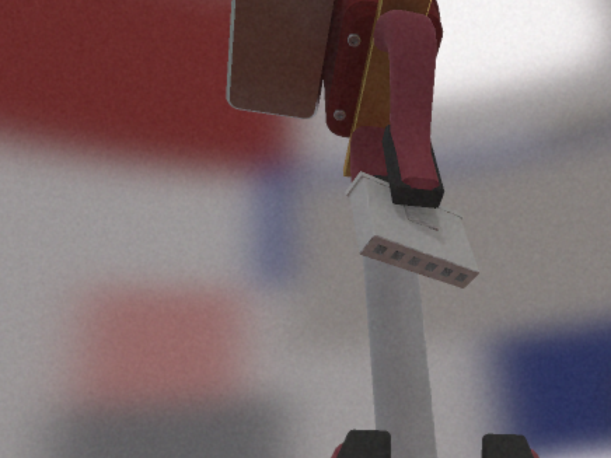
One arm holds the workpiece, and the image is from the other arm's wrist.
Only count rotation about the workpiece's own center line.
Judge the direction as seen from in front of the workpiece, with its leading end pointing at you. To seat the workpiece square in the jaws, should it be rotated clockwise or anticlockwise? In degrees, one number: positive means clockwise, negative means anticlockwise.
-21.0
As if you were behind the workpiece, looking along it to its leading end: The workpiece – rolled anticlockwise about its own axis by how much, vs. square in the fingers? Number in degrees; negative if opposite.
+21.0
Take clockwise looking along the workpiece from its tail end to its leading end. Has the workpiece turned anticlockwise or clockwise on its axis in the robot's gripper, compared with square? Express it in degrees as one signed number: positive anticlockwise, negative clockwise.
+21.0
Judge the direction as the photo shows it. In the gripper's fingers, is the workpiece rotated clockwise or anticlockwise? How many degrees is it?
clockwise, 21.0°
